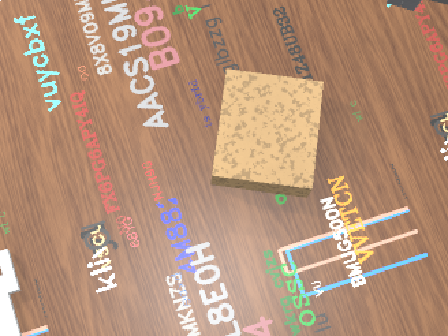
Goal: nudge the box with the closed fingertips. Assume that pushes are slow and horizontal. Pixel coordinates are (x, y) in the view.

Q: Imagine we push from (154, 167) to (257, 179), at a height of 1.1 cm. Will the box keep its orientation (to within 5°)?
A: No.
